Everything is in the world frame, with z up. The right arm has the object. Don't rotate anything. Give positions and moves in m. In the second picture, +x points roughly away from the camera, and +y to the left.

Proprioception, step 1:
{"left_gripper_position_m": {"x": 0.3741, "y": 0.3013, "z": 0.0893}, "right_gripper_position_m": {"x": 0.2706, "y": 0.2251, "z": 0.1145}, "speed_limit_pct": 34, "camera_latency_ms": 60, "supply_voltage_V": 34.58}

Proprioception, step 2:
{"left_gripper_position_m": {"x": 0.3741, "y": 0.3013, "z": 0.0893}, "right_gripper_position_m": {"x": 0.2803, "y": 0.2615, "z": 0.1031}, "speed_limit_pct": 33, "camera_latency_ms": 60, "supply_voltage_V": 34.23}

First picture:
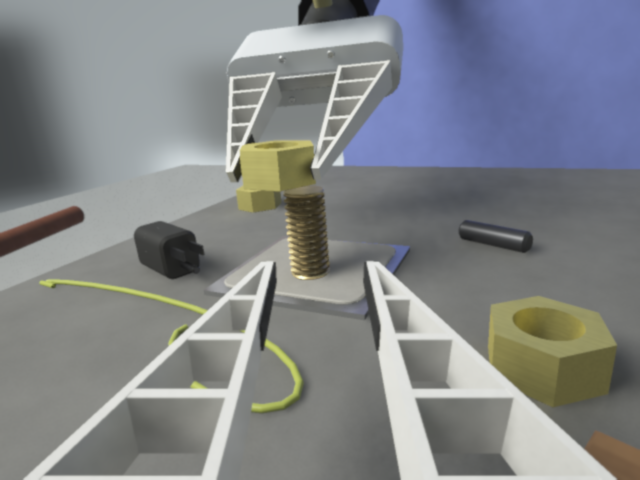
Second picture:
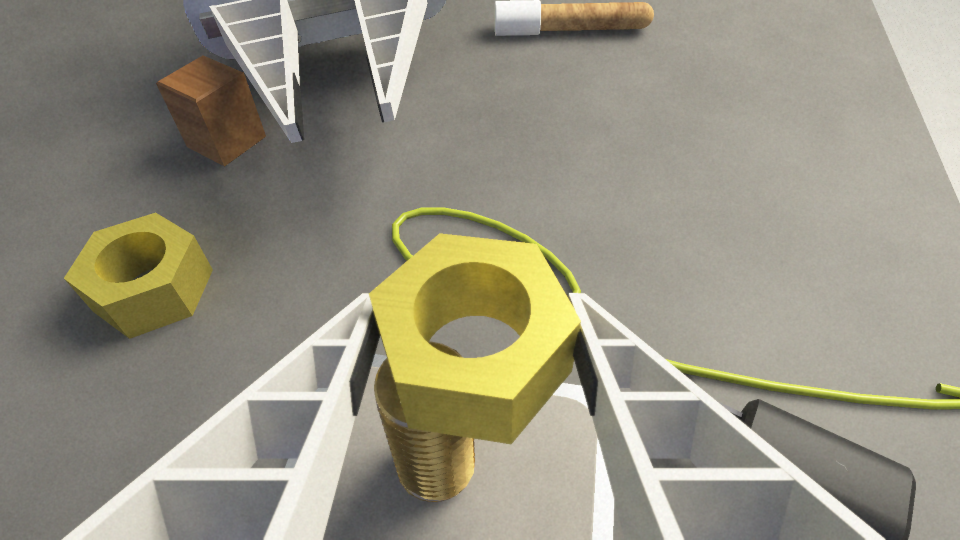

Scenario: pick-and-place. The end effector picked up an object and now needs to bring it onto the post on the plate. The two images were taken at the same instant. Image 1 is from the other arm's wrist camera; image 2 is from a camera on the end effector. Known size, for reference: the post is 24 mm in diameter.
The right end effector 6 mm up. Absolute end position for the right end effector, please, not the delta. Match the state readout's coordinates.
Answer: {"x": 0.2803, "y": 0.2615, "z": 0.1091}
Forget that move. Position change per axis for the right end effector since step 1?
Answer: {"x": 0.0097, "y": 0.0364, "z": -0.0114}
